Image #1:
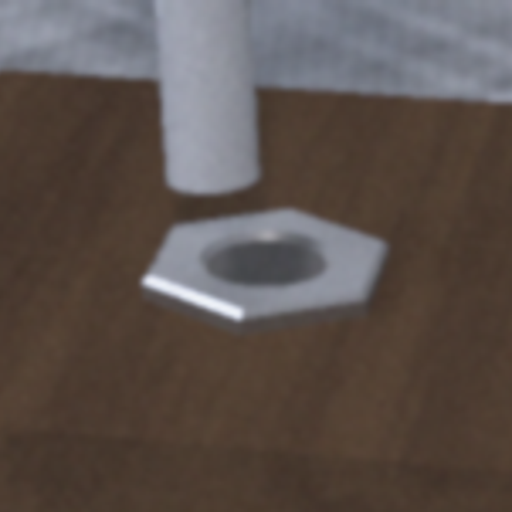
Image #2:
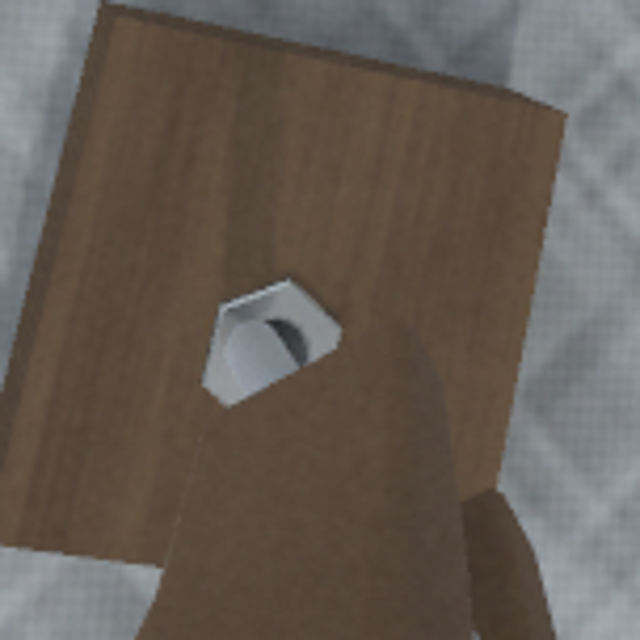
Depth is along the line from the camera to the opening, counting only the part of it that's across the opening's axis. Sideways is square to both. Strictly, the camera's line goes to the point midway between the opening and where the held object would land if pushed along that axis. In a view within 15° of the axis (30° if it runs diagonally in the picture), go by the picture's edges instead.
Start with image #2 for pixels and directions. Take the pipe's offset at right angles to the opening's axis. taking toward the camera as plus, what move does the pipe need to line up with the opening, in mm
-4 mm
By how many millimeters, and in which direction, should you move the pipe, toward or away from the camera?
4 mm away from the camera
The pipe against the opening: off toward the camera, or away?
toward the camera
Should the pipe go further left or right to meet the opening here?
right
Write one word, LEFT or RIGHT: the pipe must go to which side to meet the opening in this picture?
RIGHT
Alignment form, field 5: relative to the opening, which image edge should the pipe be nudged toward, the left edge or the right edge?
Right edge
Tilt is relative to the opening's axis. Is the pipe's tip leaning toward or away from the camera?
It's leaning away from the camera.
